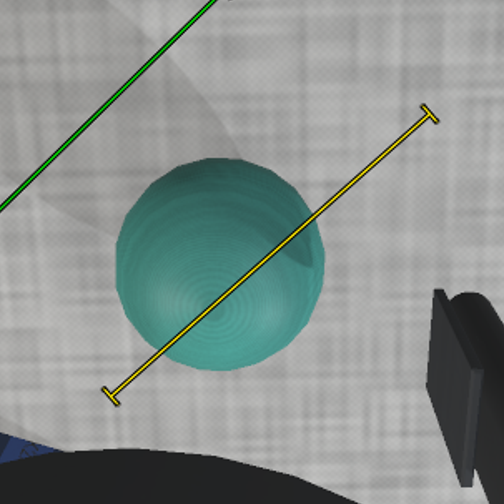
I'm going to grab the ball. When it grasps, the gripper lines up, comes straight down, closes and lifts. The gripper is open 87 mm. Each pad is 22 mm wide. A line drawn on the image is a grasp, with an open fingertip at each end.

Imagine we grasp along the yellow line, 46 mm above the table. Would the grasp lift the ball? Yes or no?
No
